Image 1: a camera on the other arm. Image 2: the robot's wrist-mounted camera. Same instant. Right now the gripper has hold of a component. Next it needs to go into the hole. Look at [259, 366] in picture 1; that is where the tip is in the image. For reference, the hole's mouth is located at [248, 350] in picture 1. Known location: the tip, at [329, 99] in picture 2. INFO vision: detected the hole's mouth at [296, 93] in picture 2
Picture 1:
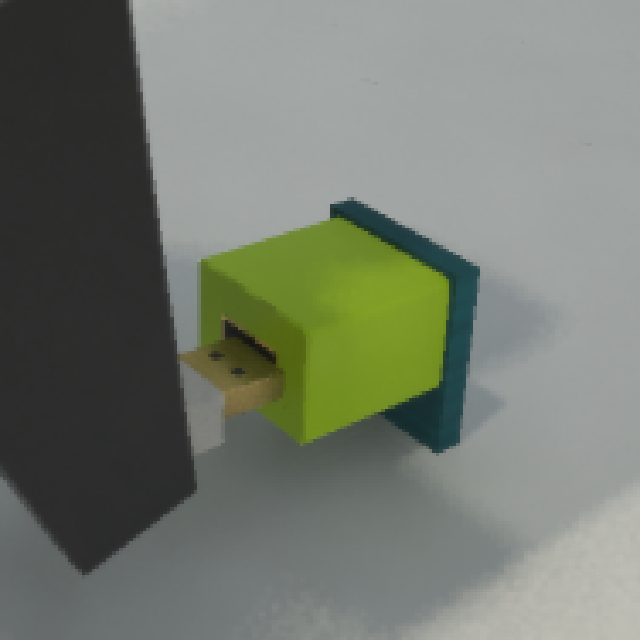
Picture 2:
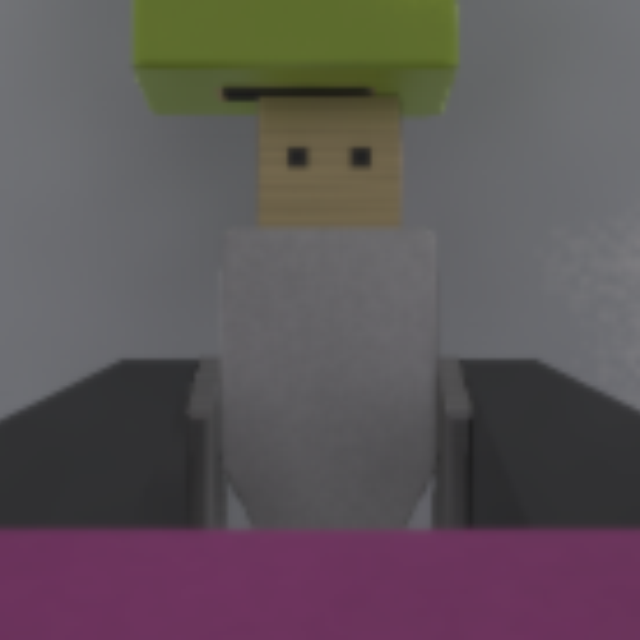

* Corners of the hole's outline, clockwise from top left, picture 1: [223, 317], [275, 354], [274, 385], [223, 346]
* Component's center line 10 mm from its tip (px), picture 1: [201, 386]
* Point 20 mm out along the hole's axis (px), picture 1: [129, 394]
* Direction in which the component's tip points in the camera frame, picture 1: [0.79, -0.27, 0.54]
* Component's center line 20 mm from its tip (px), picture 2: [329, 329]
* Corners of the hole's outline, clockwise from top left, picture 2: [221, 87], [370, 87], [369, 100], [224, 100]
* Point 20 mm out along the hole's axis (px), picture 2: [295, 326]
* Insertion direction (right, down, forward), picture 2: [0.00, -0.98, 0.18]
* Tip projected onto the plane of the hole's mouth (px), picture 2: [329, 96]
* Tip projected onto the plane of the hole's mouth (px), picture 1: [260, 365]
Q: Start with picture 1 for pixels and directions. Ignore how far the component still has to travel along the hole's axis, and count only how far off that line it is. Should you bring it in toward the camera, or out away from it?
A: Out away from it
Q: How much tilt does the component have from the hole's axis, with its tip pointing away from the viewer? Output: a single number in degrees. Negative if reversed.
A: 1
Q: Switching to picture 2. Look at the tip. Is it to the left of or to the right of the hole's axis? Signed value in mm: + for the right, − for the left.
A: 2.8
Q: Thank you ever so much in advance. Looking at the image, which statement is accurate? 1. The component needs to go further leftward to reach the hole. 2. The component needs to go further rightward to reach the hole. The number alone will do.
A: 1
